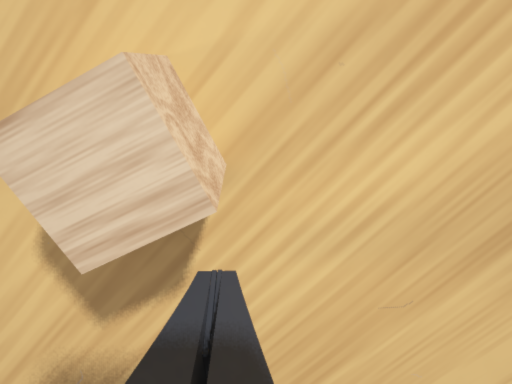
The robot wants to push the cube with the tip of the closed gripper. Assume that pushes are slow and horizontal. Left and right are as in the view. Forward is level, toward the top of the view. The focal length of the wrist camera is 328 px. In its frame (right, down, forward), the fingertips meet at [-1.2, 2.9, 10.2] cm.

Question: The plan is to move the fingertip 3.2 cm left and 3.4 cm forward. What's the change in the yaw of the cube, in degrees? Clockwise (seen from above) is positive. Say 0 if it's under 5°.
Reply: 37

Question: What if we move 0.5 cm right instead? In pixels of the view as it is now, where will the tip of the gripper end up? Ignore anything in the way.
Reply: [235, 283]

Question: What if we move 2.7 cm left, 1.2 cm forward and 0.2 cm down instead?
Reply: [129, 248]

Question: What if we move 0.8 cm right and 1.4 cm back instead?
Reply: [245, 317]
